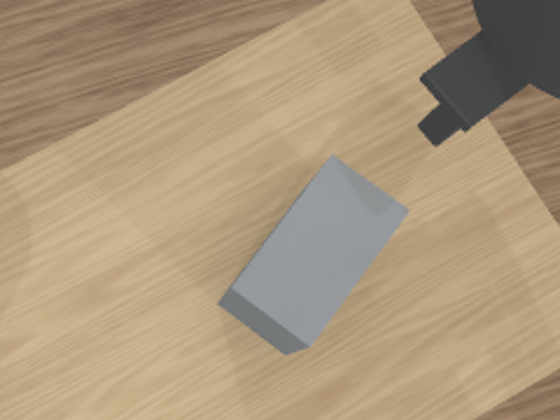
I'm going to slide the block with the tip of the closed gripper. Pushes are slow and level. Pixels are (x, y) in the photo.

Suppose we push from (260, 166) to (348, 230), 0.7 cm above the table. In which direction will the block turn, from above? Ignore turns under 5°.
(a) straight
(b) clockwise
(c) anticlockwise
b
